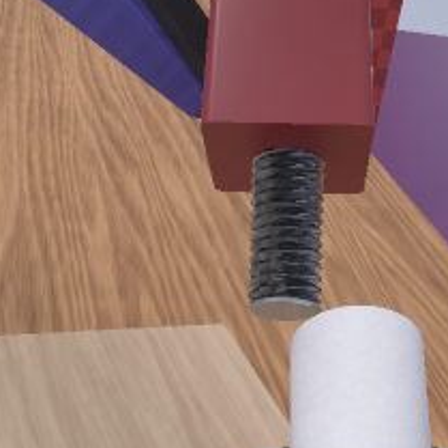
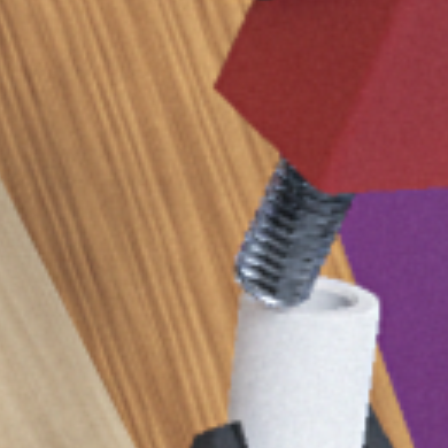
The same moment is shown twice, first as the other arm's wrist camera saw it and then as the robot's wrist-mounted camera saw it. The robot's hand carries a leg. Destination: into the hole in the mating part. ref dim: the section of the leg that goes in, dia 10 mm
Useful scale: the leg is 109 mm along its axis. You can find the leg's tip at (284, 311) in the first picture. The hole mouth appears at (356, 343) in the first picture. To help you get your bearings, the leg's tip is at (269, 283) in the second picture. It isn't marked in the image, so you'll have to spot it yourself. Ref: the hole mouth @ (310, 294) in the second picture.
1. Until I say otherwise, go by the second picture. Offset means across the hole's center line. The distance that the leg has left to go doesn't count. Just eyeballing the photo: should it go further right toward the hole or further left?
It should go further right.
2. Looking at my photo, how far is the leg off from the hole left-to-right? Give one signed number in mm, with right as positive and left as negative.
-5.1 mm
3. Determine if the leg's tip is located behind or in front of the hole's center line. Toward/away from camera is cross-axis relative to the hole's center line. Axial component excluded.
In front
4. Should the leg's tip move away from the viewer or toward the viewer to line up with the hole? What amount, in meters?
0.0085 m away
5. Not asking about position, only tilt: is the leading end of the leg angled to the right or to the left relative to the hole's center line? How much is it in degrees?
15° left
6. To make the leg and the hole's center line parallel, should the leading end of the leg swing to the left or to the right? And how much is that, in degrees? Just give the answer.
15° right
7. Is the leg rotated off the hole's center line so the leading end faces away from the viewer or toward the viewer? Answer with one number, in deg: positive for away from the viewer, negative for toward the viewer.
15
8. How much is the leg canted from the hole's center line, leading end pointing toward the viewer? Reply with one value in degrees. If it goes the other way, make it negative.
-15
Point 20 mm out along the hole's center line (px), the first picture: (351, 228)
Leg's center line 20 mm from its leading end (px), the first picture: (288, 167)
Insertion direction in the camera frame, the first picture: [0.00, 0.87, -0.48]
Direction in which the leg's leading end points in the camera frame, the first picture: [-0.02, 0.99, -0.13]
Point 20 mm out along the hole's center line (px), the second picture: (329, 137)
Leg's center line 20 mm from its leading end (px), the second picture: (332, 141)
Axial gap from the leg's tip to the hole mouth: 0.0032 m
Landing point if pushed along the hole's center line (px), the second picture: (266, 309)
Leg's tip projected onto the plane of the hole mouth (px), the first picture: (284, 331)
